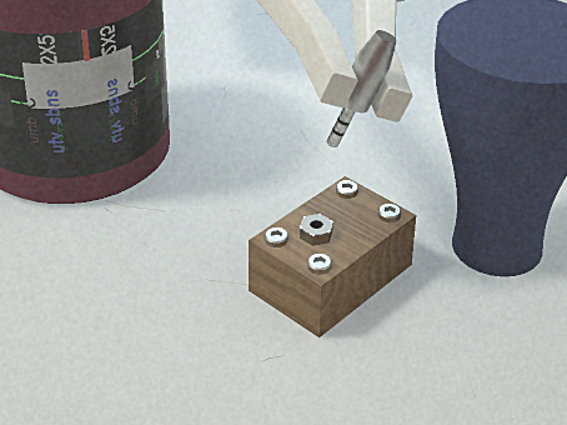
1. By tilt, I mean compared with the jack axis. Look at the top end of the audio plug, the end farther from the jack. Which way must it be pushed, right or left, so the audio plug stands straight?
Left
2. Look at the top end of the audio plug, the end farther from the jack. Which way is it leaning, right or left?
Right
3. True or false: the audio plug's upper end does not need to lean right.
true
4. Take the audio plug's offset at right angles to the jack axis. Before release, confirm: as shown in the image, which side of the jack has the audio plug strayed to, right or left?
Right
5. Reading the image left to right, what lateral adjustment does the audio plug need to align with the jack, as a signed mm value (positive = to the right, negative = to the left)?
-3 mm
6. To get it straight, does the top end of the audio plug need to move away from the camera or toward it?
Toward
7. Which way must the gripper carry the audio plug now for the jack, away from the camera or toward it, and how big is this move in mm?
Toward the camera, 4 mm.
